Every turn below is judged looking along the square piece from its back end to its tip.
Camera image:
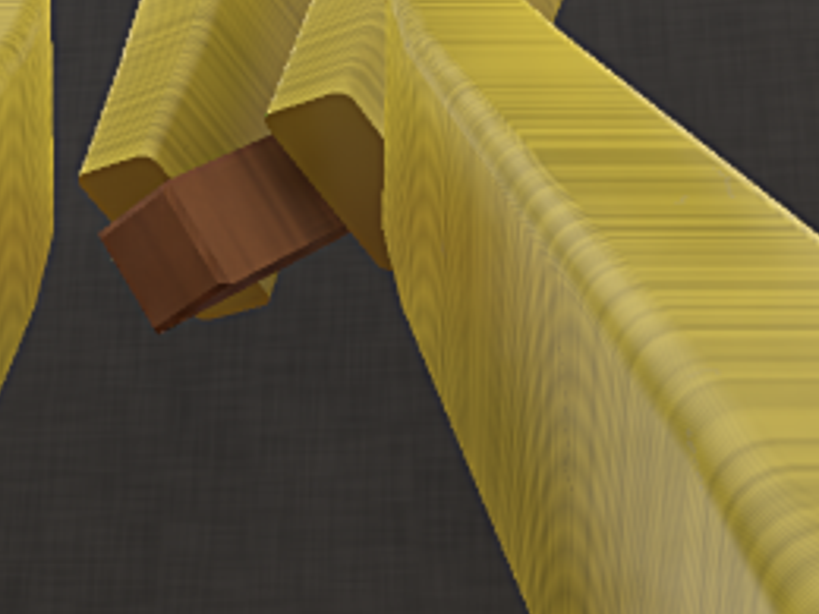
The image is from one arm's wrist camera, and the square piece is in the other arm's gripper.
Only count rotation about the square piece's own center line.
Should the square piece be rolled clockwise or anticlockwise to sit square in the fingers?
Anticlockwise
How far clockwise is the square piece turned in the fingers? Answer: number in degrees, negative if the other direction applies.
15
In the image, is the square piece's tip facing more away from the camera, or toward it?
Toward
